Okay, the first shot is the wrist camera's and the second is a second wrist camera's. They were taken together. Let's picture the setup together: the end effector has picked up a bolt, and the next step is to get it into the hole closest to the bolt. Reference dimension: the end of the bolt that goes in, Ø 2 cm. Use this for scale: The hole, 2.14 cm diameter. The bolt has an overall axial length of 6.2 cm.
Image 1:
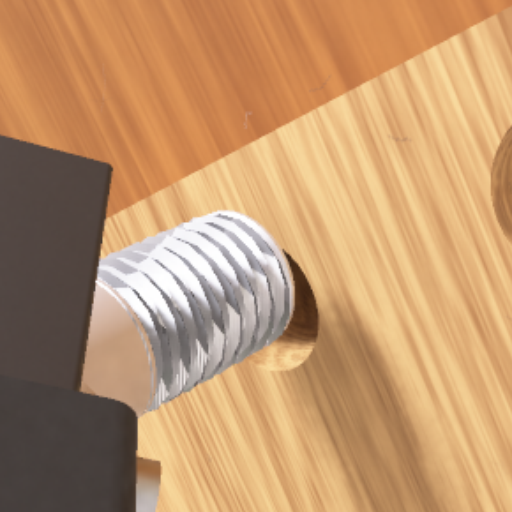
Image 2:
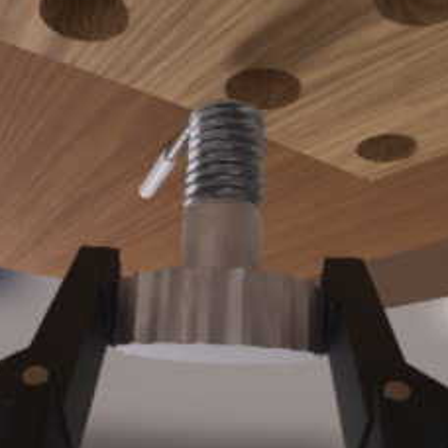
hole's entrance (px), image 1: [260, 304]
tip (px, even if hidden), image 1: [241, 277]
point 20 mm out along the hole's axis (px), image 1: [168, 354]
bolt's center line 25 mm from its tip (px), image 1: [109, 343]
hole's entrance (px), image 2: [263, 90]
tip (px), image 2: [228, 116]
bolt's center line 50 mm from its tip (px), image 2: [219, 305]
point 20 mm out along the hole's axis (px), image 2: [262, 156]
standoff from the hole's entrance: 8.8 mm
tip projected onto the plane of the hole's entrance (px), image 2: [229, 88]
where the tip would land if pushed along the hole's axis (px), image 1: [281, 257]
